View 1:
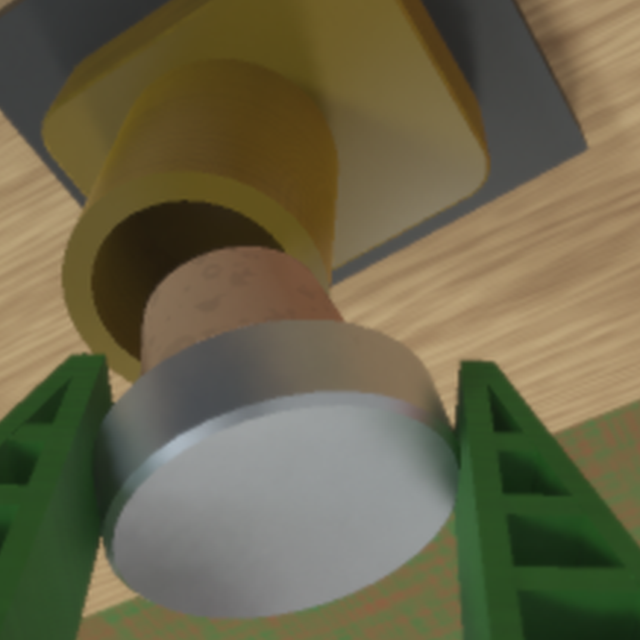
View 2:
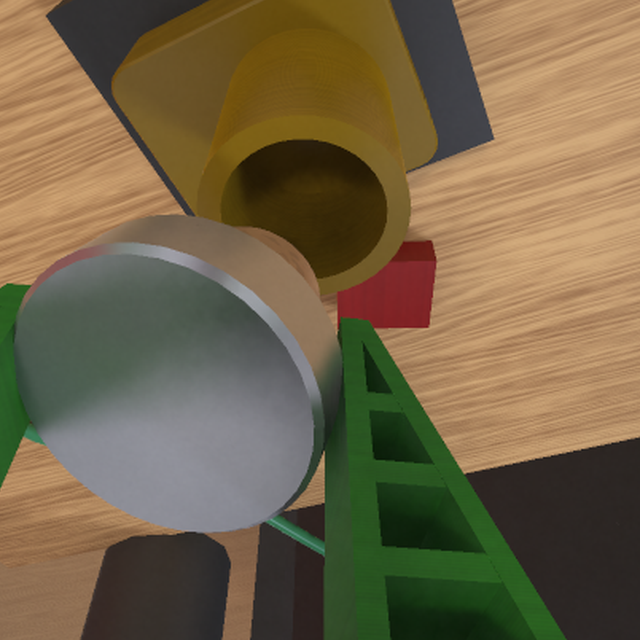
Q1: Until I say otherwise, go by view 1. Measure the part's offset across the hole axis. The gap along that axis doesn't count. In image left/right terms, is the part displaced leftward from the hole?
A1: No

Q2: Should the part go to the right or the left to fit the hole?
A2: It should go to the left.

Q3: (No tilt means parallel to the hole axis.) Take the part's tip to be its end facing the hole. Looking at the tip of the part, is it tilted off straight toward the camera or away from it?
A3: Toward

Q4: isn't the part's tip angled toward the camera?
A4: yes

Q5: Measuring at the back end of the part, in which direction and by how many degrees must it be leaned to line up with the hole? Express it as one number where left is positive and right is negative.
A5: +19°

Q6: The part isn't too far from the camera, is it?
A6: No, it isn't.

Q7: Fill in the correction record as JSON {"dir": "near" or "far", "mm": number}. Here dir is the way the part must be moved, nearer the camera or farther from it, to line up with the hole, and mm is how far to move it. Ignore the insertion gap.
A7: {"dir": "far", "mm": 8.3}
